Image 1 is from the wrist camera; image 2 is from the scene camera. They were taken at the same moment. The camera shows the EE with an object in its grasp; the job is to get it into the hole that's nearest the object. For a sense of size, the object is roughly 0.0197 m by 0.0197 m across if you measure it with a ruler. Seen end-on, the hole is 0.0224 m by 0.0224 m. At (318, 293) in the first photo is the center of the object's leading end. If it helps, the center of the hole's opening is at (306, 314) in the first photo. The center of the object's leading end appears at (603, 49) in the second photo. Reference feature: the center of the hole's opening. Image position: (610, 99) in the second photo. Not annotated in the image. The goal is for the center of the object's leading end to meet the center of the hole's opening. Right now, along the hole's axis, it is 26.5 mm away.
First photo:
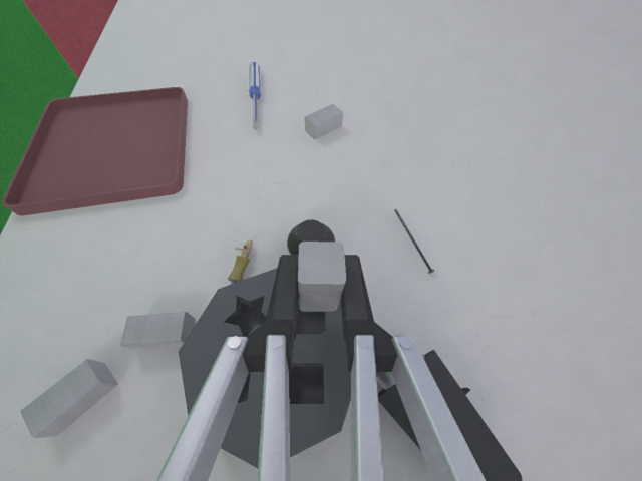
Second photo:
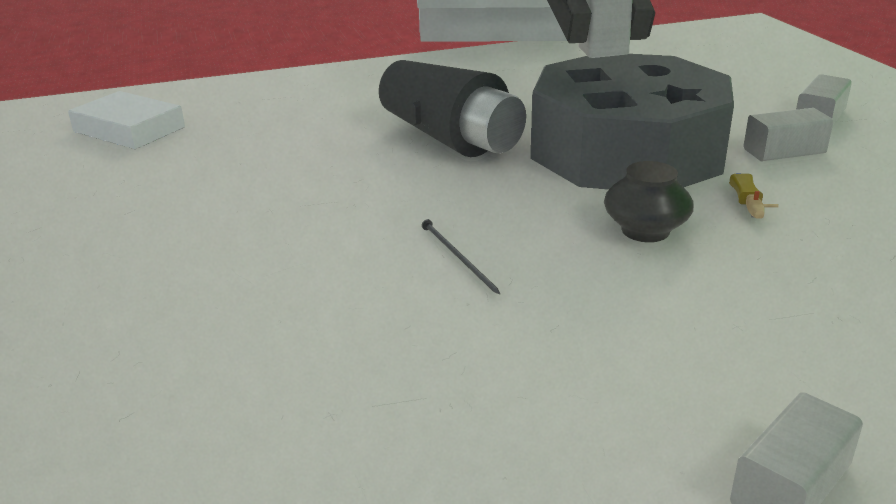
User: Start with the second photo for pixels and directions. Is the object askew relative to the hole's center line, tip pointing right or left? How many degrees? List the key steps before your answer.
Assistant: Tip at (603, 49)
20 mm back along its center line: (605, 7)
If it were straight, that would be at (606, 7)
The difference has a component of 1.2 px left
At about 2.2 px/mm, that's 1.2 / 2.2 = 0.5 mm
Its tail end leans asin(0.5 / 20) = 1° that way, so its tip points right
=> Right, 1°
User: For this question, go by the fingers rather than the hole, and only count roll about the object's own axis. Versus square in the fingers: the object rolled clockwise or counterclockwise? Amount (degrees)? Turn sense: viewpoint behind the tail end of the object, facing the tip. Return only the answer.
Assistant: Counterclockwise, 1°
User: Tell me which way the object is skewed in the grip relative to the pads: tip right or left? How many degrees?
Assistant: Right, 2°
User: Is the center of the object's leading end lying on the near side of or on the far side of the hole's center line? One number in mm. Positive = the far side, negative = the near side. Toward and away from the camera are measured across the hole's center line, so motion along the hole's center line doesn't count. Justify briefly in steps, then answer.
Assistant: The second photo: tip at (603, 49), hole at (610, 99)
The first photo: tip at (318, 293), hole at (306, 314)
Let g be the gap along the axis, d the offset away from the second photo's camera, and s the offset to the right in the second photo
s ≈ -4.8 mm
In the second photo it looks 22.9 mm out along the axis: 0.94 g + 0.35 d = 22.9
In the first photo it looks 10.6 mm out along the axis: 0.28 g - 0.88 d + 0.39 s = 10.6
Solving: g = 26.5 mm, d = -5.7 mm
=> -5.7
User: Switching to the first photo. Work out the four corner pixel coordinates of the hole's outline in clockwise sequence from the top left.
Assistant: (289, 296), (325, 296), (325, 333), (287, 333)
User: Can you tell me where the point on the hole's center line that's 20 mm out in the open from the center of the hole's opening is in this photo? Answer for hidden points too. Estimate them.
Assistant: (306, 303)
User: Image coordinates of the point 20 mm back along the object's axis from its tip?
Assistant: (319, 278)
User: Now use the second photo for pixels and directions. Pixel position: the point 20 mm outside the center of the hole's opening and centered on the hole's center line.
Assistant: (613, 59)
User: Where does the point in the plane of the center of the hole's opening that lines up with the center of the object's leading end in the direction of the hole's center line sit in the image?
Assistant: (599, 103)
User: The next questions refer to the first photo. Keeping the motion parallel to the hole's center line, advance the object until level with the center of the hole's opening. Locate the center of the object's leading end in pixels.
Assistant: (317, 308)
